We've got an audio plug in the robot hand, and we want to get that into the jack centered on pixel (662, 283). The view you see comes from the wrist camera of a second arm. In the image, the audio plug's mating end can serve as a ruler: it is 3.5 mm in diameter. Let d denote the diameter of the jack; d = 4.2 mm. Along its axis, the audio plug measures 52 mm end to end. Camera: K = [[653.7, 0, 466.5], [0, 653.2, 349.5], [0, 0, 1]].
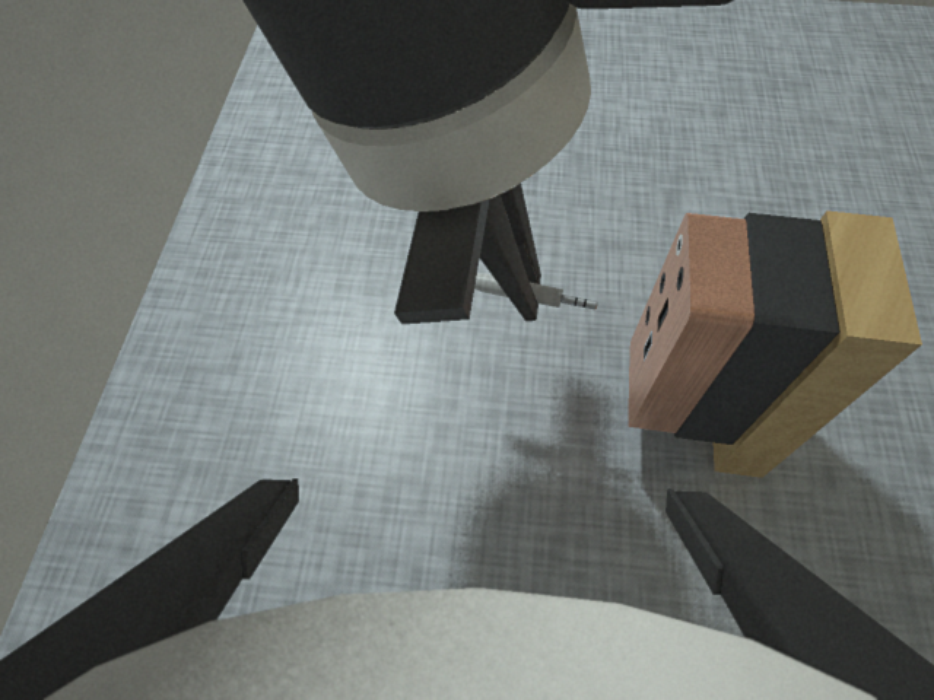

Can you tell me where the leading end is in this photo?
[597, 305]
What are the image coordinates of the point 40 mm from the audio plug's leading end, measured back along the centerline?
[496, 285]
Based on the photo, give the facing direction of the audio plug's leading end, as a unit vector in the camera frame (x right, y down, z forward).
[0.96, 0.21, -0.17]
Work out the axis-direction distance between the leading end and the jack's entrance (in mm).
22 mm
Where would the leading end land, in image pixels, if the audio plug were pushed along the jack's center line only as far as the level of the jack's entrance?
[656, 312]
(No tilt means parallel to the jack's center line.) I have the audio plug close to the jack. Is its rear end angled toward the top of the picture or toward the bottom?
Top
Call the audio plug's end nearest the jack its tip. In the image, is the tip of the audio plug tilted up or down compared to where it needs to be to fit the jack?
down
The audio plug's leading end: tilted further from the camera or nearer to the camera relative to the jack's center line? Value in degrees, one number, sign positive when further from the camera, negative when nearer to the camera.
-6.4
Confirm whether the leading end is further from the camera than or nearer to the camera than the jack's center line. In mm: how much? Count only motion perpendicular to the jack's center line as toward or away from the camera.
Unclear from this view: probably between 2 mm nearer and 9 mm further. I'd look again from closer, or from another side.
